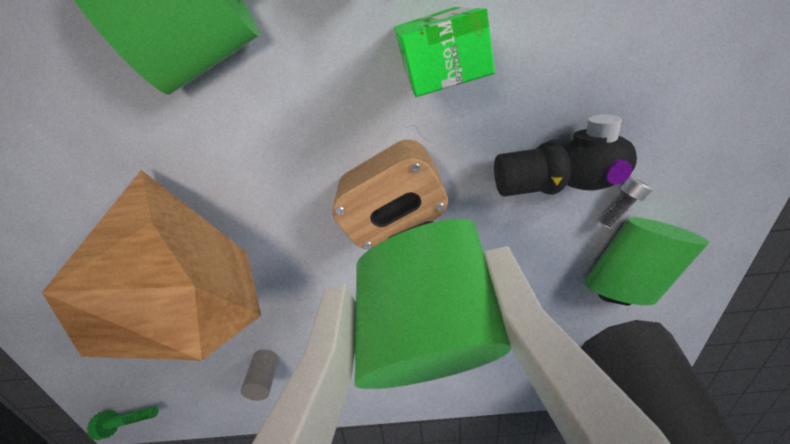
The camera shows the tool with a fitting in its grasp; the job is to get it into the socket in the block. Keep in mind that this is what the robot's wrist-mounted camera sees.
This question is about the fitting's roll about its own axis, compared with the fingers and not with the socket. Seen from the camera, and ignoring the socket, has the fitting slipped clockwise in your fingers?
No
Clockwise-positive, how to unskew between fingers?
+12°
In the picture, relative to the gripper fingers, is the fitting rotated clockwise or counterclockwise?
It's rotated counterclockwise.
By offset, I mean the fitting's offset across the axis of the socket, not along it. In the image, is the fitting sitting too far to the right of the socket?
Yes
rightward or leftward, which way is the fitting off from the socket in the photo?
rightward
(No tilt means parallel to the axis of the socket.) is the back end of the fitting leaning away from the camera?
yes
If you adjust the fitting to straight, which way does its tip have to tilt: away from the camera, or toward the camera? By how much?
Away from the camera, 16 degrees
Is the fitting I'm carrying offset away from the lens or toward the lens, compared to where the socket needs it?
It's offset toward the lens.
